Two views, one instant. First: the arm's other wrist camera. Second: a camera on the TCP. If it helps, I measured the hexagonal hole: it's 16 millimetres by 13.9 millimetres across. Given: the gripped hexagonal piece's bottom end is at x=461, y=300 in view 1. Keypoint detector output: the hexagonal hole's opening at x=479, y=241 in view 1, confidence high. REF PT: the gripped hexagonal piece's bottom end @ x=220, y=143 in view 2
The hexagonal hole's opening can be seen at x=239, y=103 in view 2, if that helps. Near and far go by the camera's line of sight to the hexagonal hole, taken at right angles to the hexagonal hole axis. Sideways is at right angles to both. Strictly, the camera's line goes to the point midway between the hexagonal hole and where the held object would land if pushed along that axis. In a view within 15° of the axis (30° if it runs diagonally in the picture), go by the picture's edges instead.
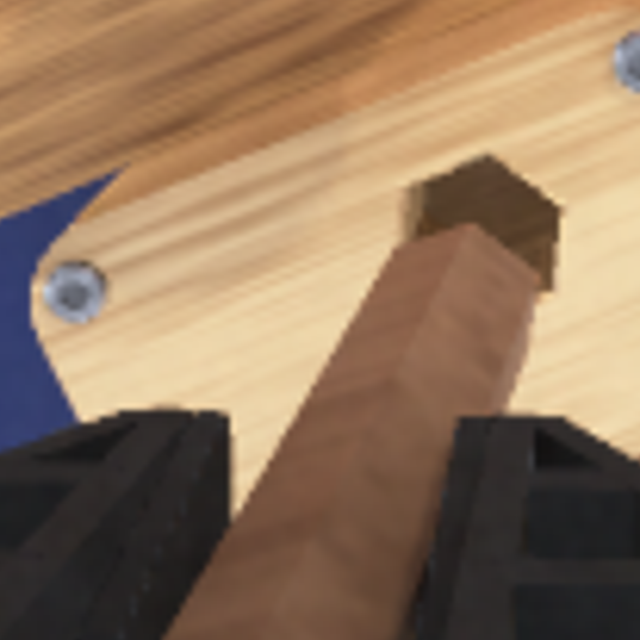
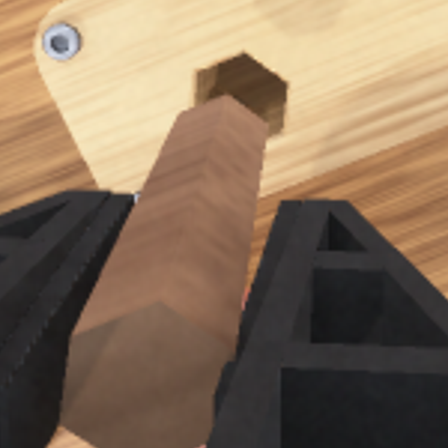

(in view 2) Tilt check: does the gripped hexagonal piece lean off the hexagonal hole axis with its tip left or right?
left
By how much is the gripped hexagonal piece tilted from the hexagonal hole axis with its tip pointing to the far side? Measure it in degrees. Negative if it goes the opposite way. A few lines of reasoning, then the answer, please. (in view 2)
If it were straight, the gripped hexagonal piece would be seen about 24° from end-on
It's seen about 18° from end-on
Its tail end leans 24 - 18 = 6° to the near side, so its tip points to the far side
Answer: 6
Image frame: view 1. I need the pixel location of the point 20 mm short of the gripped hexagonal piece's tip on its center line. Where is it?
x=407, y=413
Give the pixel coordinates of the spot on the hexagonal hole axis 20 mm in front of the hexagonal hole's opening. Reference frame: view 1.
x=456, y=319
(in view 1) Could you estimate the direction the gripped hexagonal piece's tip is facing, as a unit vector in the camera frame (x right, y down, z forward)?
[0.10, -0.29, 0.95]
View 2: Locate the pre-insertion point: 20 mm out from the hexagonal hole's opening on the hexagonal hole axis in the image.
x=213, y=155
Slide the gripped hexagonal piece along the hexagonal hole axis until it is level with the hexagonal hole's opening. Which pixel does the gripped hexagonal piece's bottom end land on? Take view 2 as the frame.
x=239, y=104
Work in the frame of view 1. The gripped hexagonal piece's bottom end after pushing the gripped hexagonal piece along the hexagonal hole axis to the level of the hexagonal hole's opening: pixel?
x=478, y=240
